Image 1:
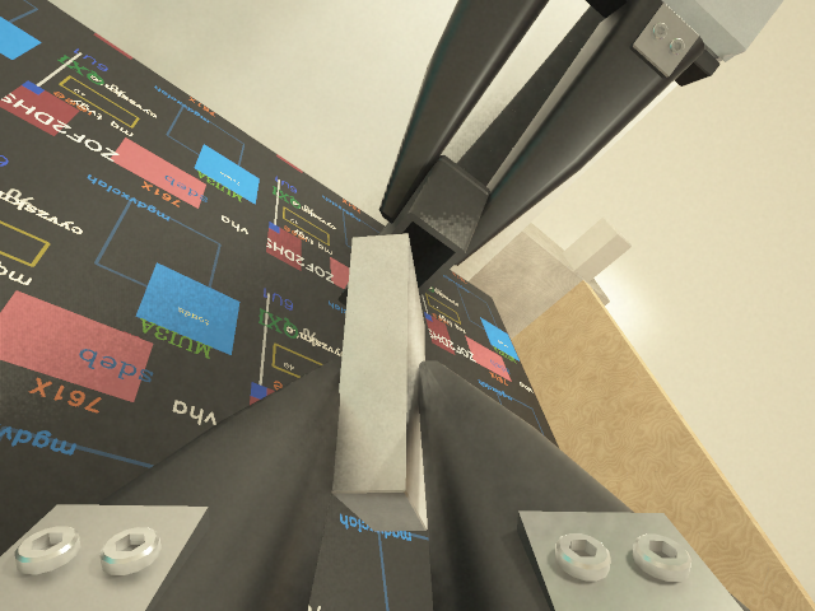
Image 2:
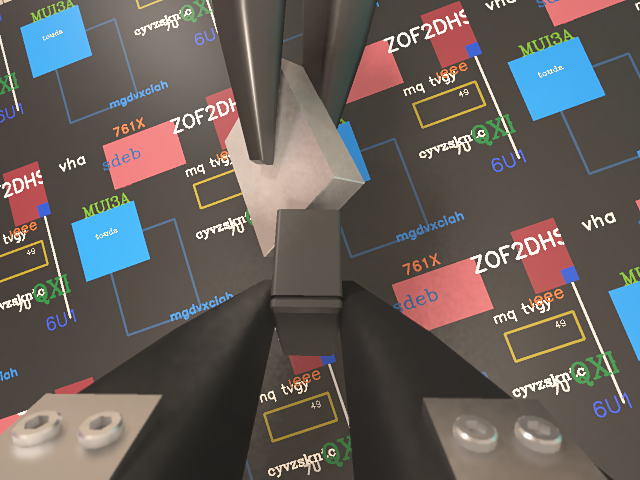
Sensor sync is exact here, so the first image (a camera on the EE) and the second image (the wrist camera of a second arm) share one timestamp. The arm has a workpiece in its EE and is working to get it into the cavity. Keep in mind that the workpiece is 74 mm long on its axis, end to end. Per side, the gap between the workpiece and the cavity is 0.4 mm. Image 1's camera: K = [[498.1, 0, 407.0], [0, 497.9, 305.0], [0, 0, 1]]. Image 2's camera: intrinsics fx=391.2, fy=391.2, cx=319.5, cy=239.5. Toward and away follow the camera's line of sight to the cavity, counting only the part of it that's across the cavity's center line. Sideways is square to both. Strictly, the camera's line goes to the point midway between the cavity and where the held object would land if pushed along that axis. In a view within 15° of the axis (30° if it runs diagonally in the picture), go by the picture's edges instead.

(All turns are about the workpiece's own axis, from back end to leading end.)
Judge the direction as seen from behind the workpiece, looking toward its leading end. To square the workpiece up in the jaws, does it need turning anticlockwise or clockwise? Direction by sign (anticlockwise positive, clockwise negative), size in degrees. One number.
-8
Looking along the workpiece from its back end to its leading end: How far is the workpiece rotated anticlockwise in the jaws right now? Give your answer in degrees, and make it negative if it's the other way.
8
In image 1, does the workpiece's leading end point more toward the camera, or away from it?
away
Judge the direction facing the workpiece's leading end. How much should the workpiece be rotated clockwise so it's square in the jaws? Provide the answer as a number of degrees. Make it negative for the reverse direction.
-8
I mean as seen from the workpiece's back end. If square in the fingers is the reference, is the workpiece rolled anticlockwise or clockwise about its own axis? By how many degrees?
anticlockwise, 8°
